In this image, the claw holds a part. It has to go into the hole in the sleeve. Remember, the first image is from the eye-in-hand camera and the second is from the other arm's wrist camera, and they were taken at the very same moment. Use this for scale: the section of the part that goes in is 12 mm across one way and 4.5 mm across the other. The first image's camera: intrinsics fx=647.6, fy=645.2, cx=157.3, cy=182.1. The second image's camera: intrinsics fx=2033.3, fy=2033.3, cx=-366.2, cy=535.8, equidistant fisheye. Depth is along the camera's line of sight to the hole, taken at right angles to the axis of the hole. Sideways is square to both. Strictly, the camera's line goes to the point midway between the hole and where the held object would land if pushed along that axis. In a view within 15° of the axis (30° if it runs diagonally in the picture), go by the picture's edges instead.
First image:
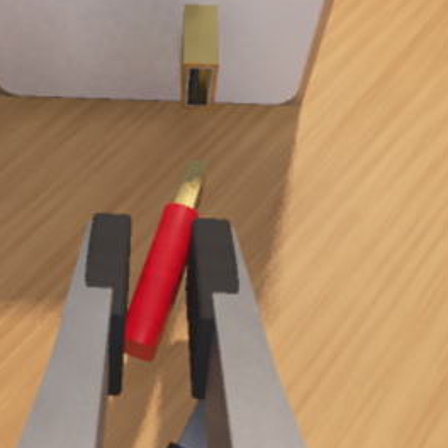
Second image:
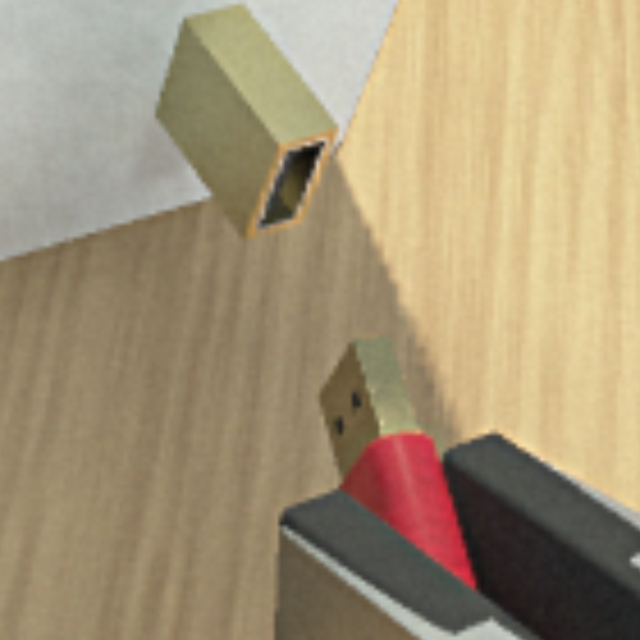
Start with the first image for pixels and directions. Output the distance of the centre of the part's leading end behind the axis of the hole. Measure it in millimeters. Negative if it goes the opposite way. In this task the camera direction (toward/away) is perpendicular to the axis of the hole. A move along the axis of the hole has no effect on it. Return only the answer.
9.8
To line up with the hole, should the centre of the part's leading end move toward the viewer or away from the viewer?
toward
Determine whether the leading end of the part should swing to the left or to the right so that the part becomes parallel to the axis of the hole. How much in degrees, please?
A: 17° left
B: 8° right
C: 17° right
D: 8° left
A
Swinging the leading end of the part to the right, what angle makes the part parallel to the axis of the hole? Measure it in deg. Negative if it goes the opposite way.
-17
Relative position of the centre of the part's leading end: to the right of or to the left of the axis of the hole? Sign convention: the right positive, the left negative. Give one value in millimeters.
-0.6
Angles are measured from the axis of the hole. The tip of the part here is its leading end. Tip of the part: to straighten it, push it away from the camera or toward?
Away
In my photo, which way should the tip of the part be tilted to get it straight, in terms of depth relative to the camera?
Away from the camera
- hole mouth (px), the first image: (199, 87)
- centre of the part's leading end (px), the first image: (197, 173)
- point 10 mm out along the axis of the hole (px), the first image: (199, 121)
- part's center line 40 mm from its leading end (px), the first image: (140, 339)
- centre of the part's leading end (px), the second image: (353, 365)
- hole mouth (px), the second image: (291, 185)
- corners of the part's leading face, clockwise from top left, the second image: (352, 336), (391, 334), (353, 393), (316, 395)
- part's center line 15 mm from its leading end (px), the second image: (389, 491)
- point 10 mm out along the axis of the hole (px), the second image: (341, 254)
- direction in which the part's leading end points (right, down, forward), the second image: [-0.09, -0.89, 0.44]
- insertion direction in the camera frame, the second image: [-0.37, -0.80, 0.48]
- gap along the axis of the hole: 17.4 mm
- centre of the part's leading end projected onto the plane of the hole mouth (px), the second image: (269, 243)
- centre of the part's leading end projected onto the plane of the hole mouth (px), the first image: (196, 115)
